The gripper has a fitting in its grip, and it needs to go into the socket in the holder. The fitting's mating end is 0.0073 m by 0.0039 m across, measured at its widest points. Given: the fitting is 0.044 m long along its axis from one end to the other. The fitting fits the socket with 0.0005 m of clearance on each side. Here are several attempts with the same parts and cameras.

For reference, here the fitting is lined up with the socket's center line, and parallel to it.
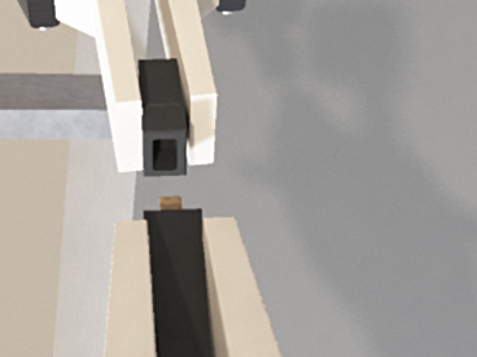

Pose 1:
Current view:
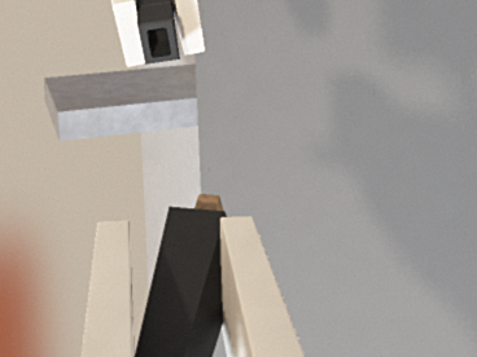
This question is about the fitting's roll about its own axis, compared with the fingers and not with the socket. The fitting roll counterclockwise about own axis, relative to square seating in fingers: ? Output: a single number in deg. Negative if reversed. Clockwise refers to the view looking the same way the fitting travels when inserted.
14
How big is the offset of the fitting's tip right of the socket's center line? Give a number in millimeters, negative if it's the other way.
7
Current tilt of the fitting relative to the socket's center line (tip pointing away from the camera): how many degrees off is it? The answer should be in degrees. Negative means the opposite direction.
-2
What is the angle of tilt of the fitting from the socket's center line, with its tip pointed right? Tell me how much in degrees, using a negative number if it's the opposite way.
20
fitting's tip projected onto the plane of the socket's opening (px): (186, 38)
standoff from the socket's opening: 52 mm

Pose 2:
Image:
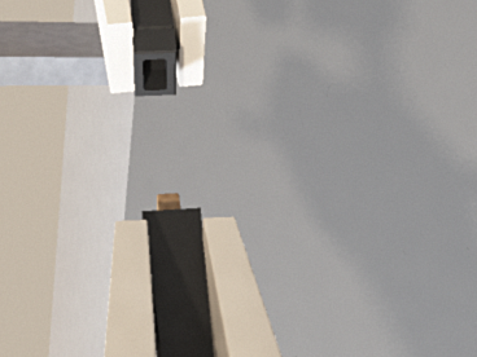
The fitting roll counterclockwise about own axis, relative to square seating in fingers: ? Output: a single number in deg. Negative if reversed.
0
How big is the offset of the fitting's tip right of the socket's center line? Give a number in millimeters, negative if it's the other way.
0
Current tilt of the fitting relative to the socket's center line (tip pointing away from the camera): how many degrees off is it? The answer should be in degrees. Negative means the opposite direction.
0
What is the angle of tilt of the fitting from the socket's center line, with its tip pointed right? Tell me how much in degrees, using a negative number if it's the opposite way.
-1
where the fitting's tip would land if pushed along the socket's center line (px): (159, 105)
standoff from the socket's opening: 25 mm

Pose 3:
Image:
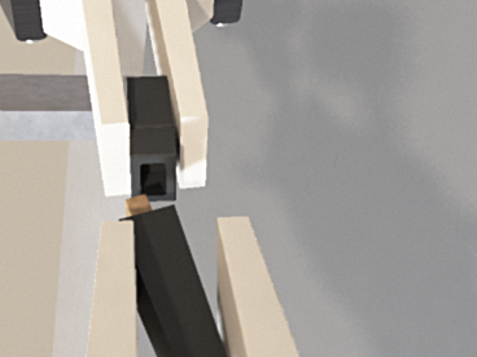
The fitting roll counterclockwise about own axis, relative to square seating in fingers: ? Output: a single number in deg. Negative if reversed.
-1
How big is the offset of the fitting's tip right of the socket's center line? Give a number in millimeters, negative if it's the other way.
-4
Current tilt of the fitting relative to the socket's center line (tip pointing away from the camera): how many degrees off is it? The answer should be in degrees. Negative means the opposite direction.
-5
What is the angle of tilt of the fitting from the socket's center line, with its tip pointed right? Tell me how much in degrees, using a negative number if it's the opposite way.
-16
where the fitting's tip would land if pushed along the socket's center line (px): (134, 182)
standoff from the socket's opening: 6 mm

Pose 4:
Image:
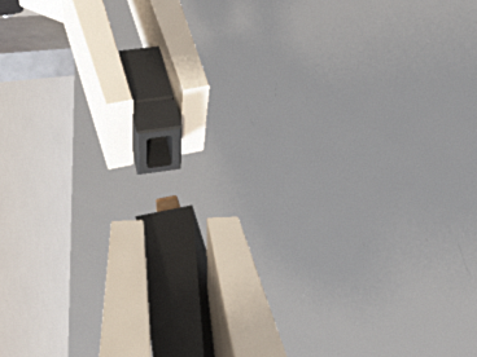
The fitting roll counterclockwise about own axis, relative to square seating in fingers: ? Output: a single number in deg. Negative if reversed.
13
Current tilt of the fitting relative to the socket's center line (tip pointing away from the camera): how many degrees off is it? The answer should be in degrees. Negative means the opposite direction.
6
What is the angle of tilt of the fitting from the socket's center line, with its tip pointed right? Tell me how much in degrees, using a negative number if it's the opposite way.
6
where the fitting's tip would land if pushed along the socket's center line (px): (159, 163)
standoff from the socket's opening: 11 mm

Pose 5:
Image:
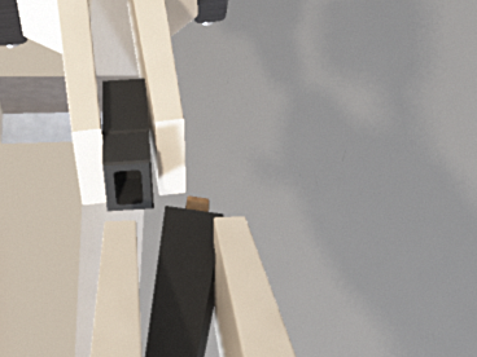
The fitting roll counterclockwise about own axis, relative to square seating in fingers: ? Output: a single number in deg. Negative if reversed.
0
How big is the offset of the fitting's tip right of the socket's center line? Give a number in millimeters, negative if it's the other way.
12
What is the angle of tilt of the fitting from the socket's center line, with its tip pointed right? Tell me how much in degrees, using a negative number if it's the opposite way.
13
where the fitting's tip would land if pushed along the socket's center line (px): (197, 203)
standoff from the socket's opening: 2 mm

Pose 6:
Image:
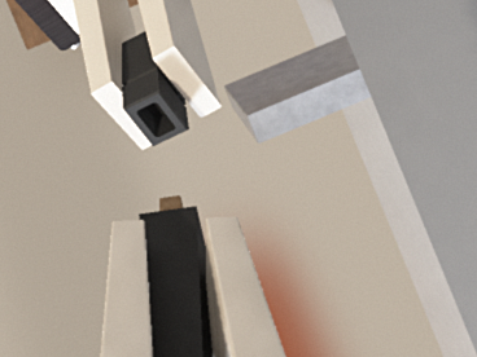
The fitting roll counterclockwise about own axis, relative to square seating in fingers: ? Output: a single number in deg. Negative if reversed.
10
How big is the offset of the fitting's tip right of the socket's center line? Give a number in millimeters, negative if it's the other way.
2
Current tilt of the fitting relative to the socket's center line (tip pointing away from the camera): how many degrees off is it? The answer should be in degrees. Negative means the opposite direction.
-1
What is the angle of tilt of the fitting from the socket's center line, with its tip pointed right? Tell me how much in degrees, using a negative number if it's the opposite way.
1
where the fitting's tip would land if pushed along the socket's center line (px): (166, 130)
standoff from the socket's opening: 21 mm

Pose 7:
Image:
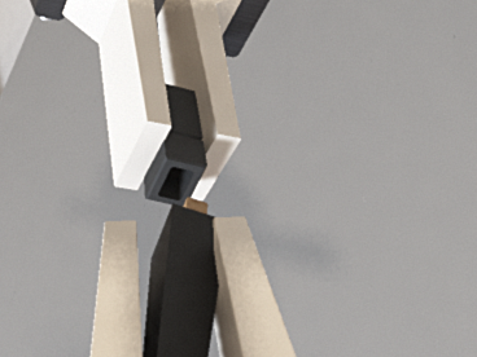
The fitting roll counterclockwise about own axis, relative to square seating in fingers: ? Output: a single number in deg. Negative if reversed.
-16
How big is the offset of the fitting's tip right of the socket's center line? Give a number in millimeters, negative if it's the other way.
2
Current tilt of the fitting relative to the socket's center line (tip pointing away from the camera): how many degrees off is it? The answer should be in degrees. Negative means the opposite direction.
3
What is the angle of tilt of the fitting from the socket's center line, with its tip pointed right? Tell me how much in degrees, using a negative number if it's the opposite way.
11
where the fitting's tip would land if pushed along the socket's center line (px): (186, 165)
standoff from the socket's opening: 12 mm
